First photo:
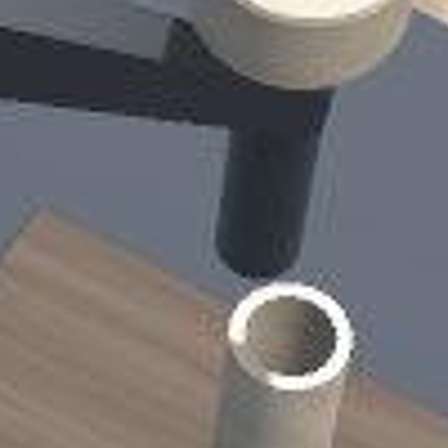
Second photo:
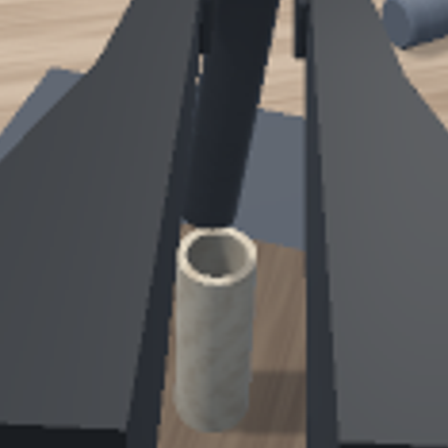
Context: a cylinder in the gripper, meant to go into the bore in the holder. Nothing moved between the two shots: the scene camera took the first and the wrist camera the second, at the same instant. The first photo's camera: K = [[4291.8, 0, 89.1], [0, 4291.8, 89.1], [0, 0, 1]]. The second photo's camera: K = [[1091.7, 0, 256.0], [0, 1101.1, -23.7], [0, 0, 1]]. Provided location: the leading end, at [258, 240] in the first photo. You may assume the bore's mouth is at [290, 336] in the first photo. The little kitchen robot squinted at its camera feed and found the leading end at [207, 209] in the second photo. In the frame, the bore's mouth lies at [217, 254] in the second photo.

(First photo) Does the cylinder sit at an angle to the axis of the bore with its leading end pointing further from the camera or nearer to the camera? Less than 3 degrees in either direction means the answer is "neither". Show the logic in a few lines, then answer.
If it were straight, the cylinder would be seen about 32° from end-on
It's seen about 25° from end-on
Its back end leans 32 - 25 = 7° nearer to the camera, so its leading end points further from the camera
So: further
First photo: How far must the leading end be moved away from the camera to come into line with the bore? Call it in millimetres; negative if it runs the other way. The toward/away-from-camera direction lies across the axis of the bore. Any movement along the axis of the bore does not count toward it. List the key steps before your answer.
The first photo: leading end at [258, 240], bore at [290, 336]
The second photo: leading end at [207, 209], bore at [217, 254]
Let g be the gap along the axis, d the offset away from the first photo's camera, and s the offset to the right in the first photo
s ≈ -4.6 mm
In the first photo it looks 8.4 mm out along the axis: 0.52 g + 0.86 d + 0.01 s = 8.4
In the second photo it looks 5.9 mm out along the axis: 0.72 g - 0.06 d + 0.7 s = 5.9
Solving: g = 12.8 mm, d = 2.1 mm
So: -2.1
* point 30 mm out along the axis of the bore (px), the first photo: [320, 169]
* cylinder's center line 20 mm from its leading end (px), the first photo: [273, 147]
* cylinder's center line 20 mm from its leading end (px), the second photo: [229, 91]
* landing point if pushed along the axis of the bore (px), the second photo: [205, 278]
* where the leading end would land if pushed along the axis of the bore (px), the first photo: [246, 310]
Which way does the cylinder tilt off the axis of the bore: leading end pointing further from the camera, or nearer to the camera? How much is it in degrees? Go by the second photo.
1 degree nearer
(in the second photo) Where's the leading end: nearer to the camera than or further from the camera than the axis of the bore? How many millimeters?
4.8 mm nearer
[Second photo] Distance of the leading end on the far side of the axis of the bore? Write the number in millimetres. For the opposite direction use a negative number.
-4.8
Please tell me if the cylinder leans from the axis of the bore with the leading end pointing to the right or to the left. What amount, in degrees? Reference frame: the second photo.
7 degrees left
